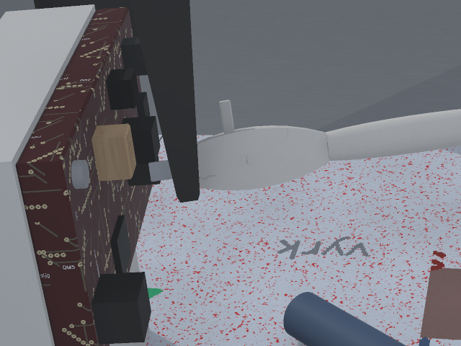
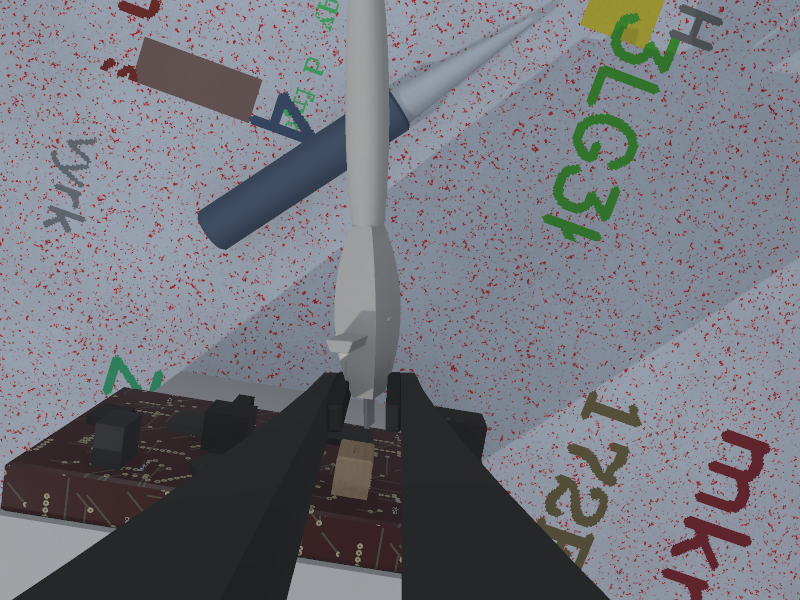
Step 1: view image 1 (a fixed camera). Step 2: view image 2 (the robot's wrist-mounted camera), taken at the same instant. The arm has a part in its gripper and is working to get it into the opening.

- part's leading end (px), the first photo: (149, 172)
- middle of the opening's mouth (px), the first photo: (131, 151)
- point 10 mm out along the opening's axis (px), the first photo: (180, 147)
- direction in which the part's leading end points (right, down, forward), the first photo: [-0.99, 0.14, -0.04]
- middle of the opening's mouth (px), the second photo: (356, 449)
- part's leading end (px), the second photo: (369, 425)
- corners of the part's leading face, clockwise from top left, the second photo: (363, 428), (371, 422), (375, 422), (366, 428)
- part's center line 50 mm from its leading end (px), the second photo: (367, 144)
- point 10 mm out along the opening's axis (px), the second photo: (366, 395)
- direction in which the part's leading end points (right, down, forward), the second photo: [0.00, 0.99, 0.14]
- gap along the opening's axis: 3 mm
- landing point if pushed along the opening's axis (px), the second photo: (366, 442)
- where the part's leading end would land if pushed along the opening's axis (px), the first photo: (133, 173)
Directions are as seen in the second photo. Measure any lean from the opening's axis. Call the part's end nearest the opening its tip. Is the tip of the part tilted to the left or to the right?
The tip is tilted to the right.
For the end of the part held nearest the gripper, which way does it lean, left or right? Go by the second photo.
left
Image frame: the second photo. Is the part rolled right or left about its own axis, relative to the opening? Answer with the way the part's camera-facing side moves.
left
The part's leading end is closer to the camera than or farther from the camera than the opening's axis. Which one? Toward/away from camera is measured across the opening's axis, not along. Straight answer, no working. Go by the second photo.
farther
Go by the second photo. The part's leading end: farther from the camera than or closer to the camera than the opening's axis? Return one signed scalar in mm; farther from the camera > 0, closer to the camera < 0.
+4
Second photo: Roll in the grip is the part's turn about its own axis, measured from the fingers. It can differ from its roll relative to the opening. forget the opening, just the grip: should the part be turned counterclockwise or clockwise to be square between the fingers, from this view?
counterclockwise
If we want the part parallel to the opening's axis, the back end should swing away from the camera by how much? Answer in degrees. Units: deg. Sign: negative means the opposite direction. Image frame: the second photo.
+0.3
